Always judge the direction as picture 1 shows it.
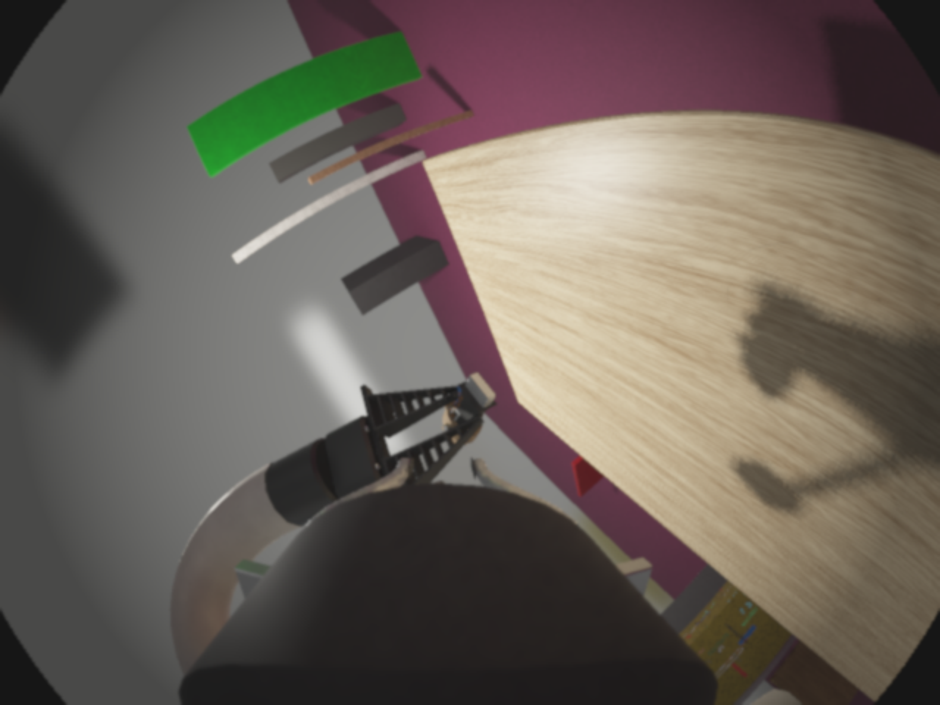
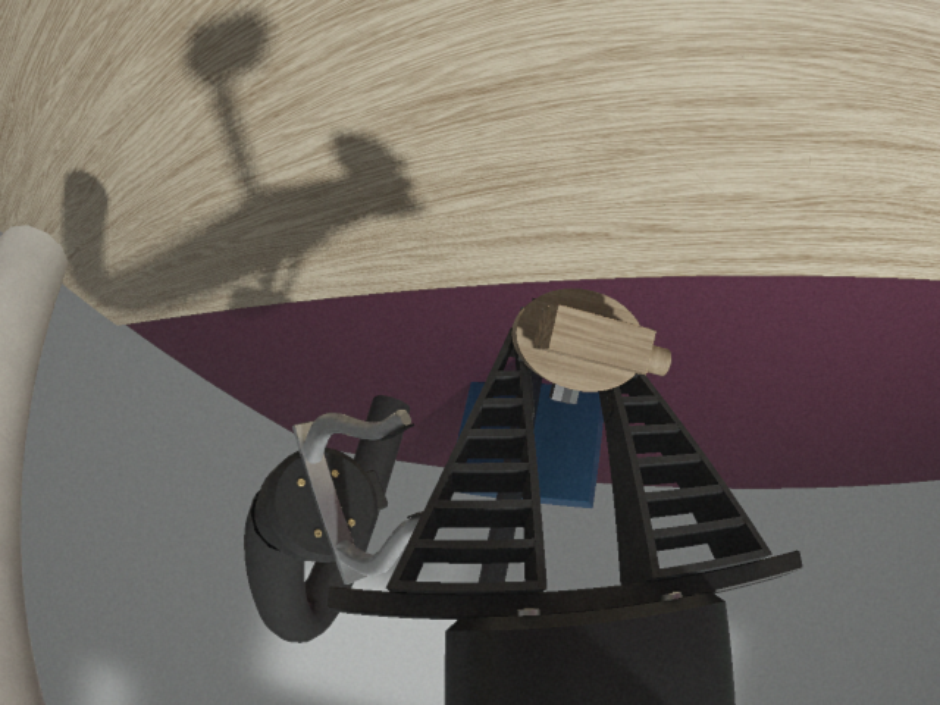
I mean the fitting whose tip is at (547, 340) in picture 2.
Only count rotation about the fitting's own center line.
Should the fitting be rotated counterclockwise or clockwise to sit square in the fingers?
clockwise
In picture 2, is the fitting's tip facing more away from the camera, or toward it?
away
